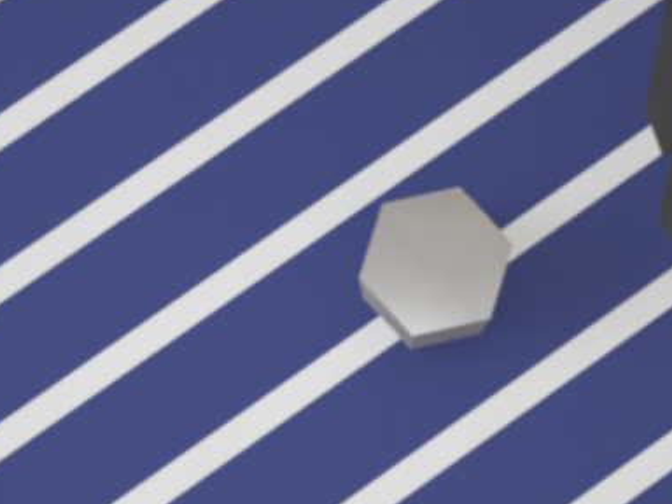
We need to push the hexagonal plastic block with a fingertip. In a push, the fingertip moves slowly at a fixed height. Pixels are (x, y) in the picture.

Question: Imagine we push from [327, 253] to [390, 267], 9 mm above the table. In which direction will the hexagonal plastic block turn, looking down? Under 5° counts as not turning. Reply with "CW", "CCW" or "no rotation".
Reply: no rotation
